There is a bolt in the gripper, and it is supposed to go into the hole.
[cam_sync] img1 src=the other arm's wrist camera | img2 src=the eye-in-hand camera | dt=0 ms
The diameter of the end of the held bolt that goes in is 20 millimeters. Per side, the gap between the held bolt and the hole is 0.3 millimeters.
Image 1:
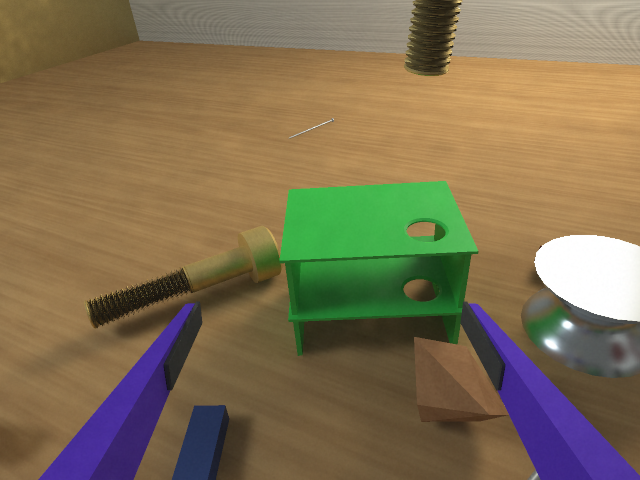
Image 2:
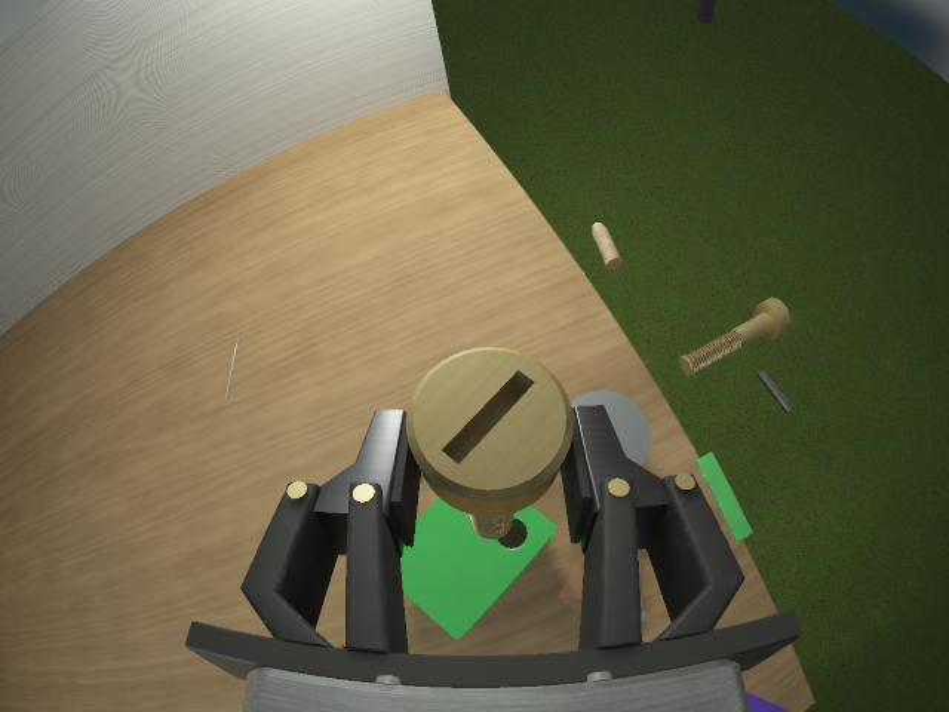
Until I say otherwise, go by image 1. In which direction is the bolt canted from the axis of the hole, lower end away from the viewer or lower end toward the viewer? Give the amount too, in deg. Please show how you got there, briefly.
Lower end at (425, 69)
20 mm back along its center line: (434, 19)
If it were straight, that would be at (428, 19)
The difference has a component of 0.1 px toward the viewer
At about 0.47 px/mm, that's 0.1 / 0.47 = 0.2 mm
Its rear end leans asin(0.2 / 20) = 1° that way, so its lower end points away from the viewer
=> away, 1°

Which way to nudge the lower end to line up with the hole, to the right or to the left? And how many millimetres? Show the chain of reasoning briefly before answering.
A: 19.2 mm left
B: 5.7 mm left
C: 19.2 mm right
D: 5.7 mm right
Lower end at (425, 69), hole at (426, 229)
Gap along the axis ≈ 82.4 mm
Pushed straight in, it lands at (415, 227)
Its miss has a component of 10.8 px to the left
Scale that way ≈ 1.91 px/mm
Offset = 10.8 / 1.91 = 5.7 mm
=> D

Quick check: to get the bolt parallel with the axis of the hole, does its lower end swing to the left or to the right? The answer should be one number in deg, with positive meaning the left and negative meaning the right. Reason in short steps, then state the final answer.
Lower end at (425, 69)
20 mm back along its center line: (434, 19)
If it were straight, that would be at (428, 19)
The difference has a component of 5.3 px to the right
At about 2.51 px/mm, that's 5.3 / 2.51 = 2.1 mm
Its rear end leans asin(2.1 / 20) = 6° that way, so its lower end points to the left
=> -6
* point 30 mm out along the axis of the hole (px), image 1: (430, 179)
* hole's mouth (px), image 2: (511, 533)
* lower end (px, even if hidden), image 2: (491, 520)
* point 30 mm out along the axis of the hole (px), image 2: (509, 527)
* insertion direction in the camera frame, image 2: [0.13, 0.47, 0.88]
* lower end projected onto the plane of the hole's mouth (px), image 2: (503, 536)

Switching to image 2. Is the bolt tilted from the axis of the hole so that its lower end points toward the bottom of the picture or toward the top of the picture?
down

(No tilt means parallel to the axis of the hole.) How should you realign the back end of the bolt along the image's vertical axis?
Tilt it down
